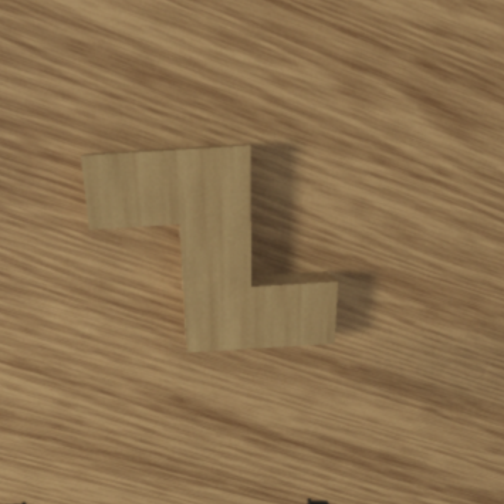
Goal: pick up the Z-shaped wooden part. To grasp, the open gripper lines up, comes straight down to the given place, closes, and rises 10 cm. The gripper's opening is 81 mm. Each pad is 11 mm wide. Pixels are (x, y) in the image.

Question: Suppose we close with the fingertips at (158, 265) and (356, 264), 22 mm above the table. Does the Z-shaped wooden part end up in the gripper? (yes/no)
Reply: no
